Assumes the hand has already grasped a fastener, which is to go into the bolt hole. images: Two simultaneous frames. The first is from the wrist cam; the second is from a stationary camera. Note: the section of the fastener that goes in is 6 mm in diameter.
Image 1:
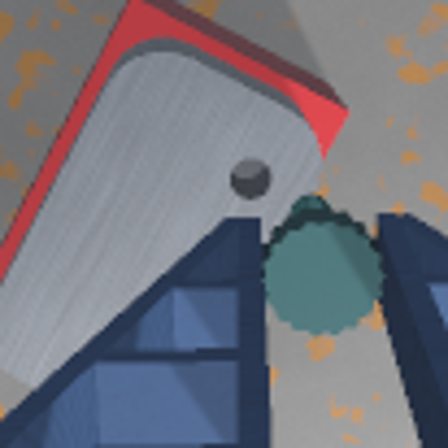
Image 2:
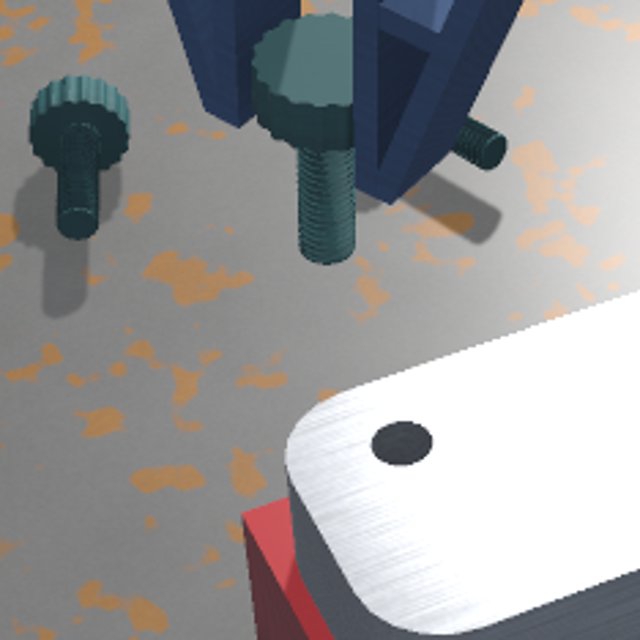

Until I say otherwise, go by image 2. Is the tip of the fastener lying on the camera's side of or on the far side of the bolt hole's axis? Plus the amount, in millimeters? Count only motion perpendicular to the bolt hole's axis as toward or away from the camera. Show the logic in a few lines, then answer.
Image 2: tip at (327, 246), bolt hole at (402, 443)
Image 1: tip at (310, 213), bolt hole at (250, 179)
Let g be the gap along the axis, d the offset away from image 2's camera, and s the offset to the right in image 2
s ≈ -6.3 mm
In image 2 it looks 20.6 mm out along the axis: 0.69 g + 0.72 d + 0.01 s = 20.6
In image 1 it looks 6.7 mm out along the axis: 0.27 g + 0.86 d + 0.44 s = 6.7
Solving: g = 27.4 mm, d = 2.4 mm
Final answer: Far side, 2.4 mm

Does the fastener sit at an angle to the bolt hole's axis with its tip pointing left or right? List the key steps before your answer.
Tip at (327, 246)
20 mm back along its center line: (326, 97)
If it were straight, that would be at (313, 94)
The difference has a component of 12.5 px right
At about 10.28 px/mm, that's 12.5 / 10.28 = 1.2 mm
Its rear end leans asin(1.2 / 20) = 3° that way, so its tip points left
Final answer: Left
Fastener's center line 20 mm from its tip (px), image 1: (320, 265)
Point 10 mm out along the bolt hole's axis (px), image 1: (255, 196)
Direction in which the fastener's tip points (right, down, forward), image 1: [0.01, -0.26, 0.97]
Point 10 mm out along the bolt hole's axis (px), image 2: (397, 378)
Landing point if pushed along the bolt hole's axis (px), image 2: (343, 431)
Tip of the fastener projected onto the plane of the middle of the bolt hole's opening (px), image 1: (290, 164)

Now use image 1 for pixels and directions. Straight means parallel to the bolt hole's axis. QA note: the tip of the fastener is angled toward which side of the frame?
Right
